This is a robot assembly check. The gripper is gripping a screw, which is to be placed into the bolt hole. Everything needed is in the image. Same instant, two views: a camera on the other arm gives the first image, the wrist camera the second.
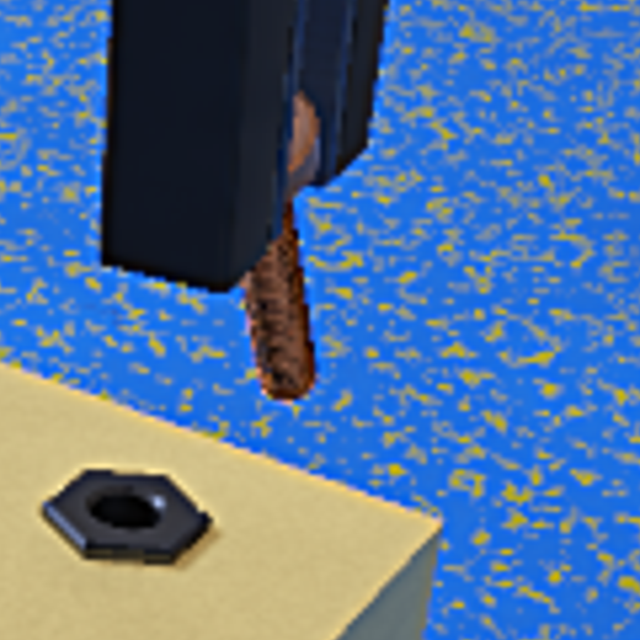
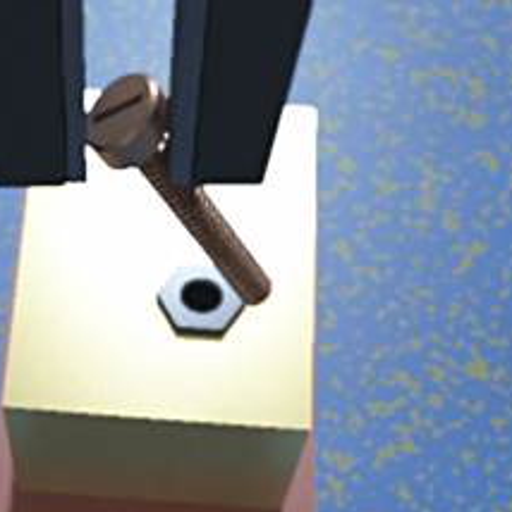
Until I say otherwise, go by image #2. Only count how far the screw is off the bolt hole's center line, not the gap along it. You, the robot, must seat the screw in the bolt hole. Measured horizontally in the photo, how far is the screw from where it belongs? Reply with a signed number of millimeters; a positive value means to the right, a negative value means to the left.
+8.1 mm

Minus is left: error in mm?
8.1 mm

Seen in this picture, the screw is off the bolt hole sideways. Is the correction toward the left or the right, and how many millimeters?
Toward the left, 8.1 mm

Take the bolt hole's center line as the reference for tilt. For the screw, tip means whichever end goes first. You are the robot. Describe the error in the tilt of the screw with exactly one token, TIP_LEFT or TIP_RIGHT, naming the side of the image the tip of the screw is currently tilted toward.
TIP_RIGHT

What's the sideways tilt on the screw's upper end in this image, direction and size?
Left, 33°

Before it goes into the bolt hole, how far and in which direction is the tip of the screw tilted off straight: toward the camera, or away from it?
9° away from the camera

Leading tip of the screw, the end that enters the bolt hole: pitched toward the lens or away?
Away

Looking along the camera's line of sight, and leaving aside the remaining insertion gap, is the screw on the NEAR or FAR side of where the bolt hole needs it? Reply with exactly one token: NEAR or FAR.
NEAR
